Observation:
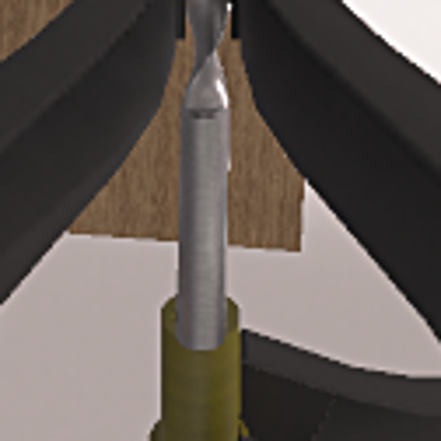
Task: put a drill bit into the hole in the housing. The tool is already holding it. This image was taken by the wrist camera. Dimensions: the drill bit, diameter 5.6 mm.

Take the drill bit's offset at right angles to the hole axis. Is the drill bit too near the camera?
Yes

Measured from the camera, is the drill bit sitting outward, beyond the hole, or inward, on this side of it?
Inward

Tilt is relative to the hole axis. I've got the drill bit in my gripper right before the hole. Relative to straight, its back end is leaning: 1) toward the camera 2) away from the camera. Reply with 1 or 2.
2
